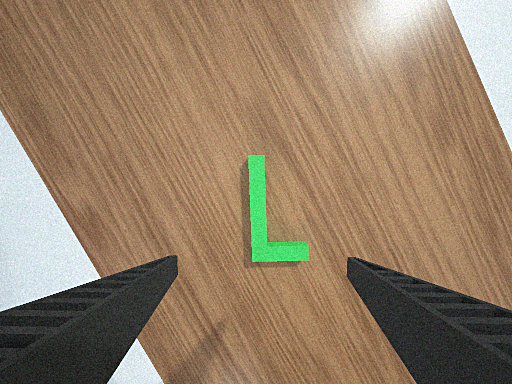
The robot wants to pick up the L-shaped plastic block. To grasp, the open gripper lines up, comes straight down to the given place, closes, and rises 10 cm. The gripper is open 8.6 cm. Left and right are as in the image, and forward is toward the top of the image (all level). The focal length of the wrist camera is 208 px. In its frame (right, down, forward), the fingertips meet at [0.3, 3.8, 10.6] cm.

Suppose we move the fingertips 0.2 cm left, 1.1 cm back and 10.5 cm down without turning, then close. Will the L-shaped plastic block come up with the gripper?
Yes

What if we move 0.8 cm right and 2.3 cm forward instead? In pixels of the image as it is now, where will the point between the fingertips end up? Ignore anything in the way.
[278, 221]

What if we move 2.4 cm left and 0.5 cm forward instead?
[214, 256]
